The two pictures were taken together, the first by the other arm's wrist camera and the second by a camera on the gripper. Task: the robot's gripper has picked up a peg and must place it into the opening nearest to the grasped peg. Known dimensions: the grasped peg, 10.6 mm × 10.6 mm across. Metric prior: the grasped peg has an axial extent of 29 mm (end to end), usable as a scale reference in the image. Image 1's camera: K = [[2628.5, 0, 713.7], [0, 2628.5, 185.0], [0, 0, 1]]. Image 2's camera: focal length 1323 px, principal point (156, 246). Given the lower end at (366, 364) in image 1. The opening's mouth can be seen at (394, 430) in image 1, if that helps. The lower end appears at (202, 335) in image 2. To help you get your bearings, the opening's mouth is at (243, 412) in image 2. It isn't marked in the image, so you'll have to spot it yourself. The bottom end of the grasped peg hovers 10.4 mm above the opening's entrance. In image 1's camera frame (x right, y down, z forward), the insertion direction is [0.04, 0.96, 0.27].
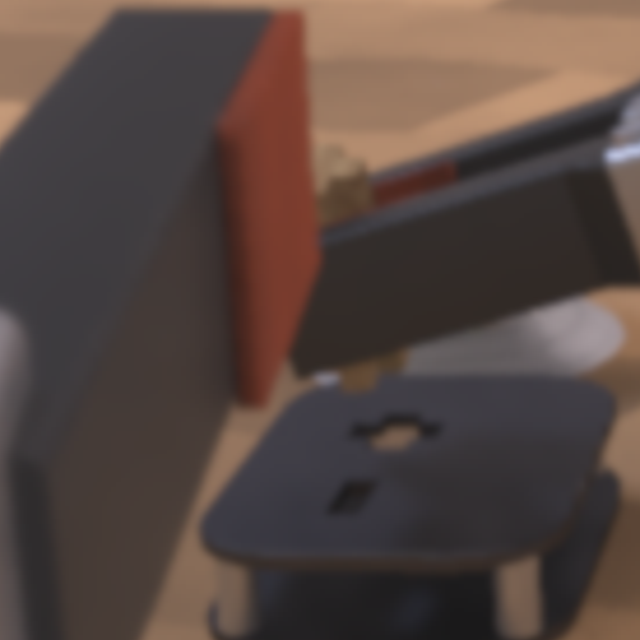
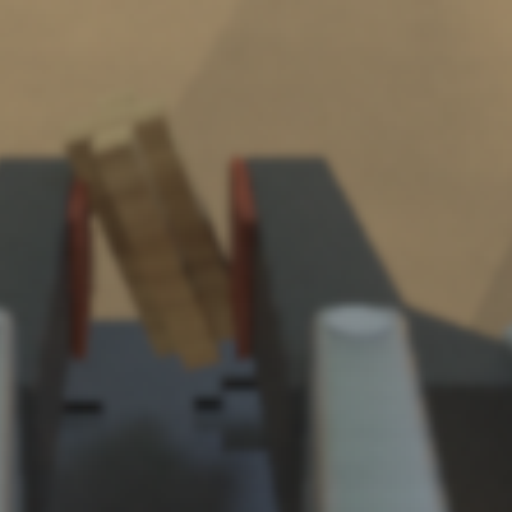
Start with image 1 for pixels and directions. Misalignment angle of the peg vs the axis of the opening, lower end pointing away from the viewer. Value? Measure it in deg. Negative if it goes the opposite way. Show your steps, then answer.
If it were straight, the peg would be seen about 71° from end-on
It's seen about 55° from end-on
Its top leans 71 - 55 = 16° toward the viewer, so its lower end points away from the viewer
Answer: +16

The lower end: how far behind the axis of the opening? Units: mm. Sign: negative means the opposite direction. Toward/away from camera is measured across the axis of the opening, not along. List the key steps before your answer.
Image 1: lower end at (366, 364), opening at (394, 430)
Image 2: lower end at (202, 335), opening at (243, 412)
Let g be the gap along the axis, d the offset away from image 1's camera, and s the offset to the right in image 1
s ≈ -2.9 mm
In image 1 it looks 8.3 mm out along the axis: 0.94 g + 0.35 d = 8.3
In image 2 it looks -4.7 mm across the axis (right is positive): 0.95 d + 0.31 s = -4.7
Solving: g = 10.3 mm, d = -4.0 mm
Answer: -4.0

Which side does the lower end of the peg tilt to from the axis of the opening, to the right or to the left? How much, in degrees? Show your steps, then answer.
Lower end at (366, 364)
20 mm back along its center line: (332, 231)
If it were straight, that would be at (353, 208)
The difference has a component of 22.1 px to the left
At about 8.42 px/mm, that's 22.1 / 8.42 = 2.6 mm
Its top leans asin(2.6 / 20) = 7° that way, so its lower end points to the right
Answer: right, 7°
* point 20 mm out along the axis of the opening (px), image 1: (382, 278)
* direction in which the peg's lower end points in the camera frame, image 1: [0.13, 0.83, 0.54]
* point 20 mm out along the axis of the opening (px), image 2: (246, 278)
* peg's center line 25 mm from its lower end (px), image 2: (126, 151)
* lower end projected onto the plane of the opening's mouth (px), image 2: (203, 402)
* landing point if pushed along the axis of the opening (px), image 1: (372, 443)
